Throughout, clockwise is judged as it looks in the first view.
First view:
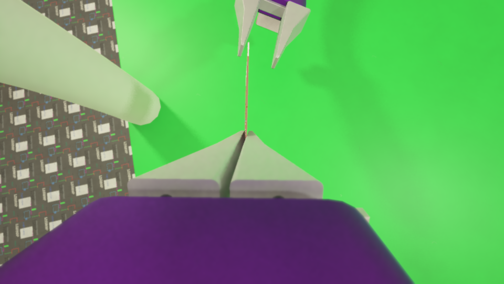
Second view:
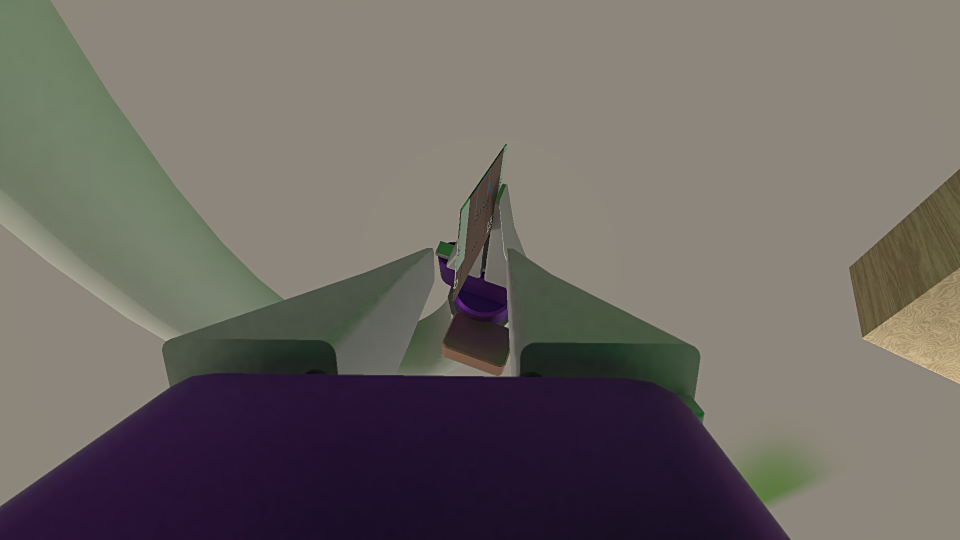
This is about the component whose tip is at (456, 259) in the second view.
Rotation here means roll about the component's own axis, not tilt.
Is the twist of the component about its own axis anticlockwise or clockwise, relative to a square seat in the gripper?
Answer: clockwise

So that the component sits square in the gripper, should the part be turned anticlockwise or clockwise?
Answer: anticlockwise

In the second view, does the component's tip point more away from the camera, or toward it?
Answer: toward

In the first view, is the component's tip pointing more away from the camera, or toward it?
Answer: away
